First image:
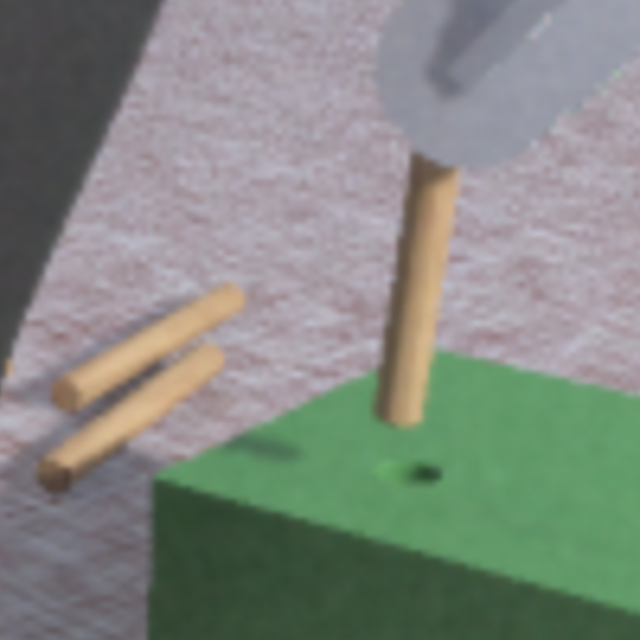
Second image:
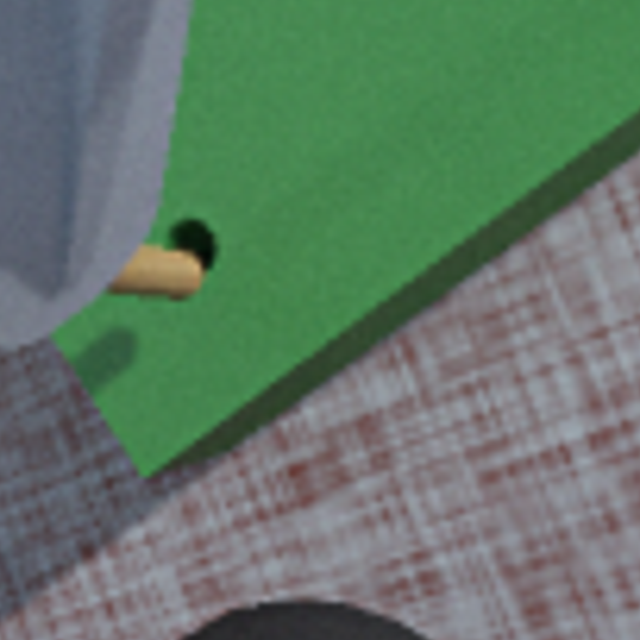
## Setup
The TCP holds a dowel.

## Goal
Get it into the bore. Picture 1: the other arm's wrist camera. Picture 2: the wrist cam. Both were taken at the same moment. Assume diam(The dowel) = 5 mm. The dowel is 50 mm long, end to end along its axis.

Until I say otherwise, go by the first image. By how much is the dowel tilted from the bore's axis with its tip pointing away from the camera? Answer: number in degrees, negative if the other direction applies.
1

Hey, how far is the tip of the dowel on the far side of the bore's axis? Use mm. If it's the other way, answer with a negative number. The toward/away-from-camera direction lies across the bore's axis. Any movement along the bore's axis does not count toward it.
-3.3

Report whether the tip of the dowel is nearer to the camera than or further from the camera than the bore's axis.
Nearer

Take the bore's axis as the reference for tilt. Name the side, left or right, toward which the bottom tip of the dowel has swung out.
left
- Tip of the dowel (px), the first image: [396, 418]
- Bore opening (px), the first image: [409, 471]
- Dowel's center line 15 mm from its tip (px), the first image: [417, 277]
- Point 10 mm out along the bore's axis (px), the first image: [413, 378]
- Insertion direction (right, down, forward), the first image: [-0.03, 0.97, 0.24]
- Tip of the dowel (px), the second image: [181, 276]
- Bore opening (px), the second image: [188, 249]
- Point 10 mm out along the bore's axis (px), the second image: [146, 251]
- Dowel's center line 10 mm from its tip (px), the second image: [142, 271]
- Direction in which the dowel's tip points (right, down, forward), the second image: [0.46, -0.05, 0.88]
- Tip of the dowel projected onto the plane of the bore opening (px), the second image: [209, 274]
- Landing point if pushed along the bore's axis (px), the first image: [393, 482]

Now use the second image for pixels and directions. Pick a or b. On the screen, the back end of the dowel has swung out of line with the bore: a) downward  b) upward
b
